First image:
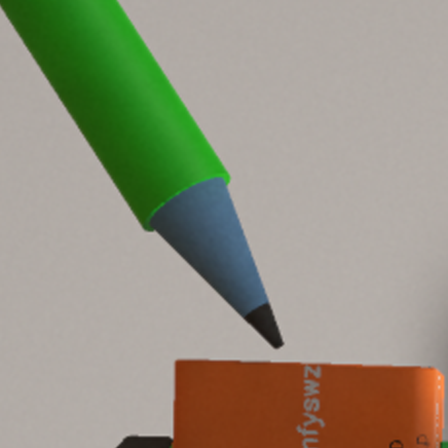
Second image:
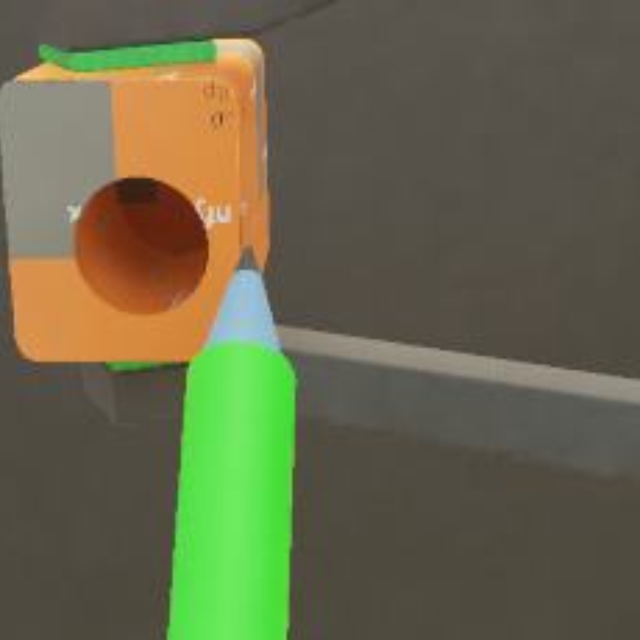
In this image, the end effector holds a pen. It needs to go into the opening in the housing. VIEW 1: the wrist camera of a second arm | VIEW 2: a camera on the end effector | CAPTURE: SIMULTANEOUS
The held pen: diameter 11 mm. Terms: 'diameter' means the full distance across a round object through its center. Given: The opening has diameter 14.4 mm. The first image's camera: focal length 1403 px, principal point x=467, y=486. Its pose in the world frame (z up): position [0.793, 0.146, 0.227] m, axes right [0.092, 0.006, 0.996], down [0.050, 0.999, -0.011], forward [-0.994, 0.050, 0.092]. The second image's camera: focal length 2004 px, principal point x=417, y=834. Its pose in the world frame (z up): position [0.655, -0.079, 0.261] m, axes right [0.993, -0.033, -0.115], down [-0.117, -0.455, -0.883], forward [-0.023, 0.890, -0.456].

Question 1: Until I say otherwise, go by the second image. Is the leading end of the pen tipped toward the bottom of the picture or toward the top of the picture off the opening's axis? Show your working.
Leading end at x=248, y=249
30 mm back along its center line: x=236, y=467
If it were straight, that would be at x=232, y=300
The difference has a component of 179.2 px toward the bottom of the picture
At about 10.51 px/mm, that's 179.2 / 10.51 = 17.1 mm
Its rear end leans asin(17.1 / 30) = 35° that way, so its leading end points toward the top of the picture
=> up
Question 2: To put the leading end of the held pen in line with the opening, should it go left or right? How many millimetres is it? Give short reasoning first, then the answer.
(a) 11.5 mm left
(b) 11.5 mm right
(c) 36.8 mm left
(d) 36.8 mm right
Leading end at x=248, y=249, opening at x=141, y=247
Gap along the axis ≈ 1.6 mm
Pushed straight in, it lands at x=249, y=247
Its miss has a component of 107.8 px right
Scale that way ≈ 9.41 px/mm
Offset = 107.8 / 9.41 = 11.5 mm
=> a
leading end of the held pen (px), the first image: x=279, y=346
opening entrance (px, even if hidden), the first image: x=295, y=366
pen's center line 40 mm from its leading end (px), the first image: x=78, y=34
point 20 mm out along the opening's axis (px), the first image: x=300, y=192
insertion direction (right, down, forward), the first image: [-0.03, 1.00, 0.05]
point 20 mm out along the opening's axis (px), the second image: x=121, y=278
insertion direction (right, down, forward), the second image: [-0.03, -0.42, 0.91]
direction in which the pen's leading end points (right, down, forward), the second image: [-0.01, -0.86, 0.51]
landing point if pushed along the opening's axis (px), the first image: x=279, y=361
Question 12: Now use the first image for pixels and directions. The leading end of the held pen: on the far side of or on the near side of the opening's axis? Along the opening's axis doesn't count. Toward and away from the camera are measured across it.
near side
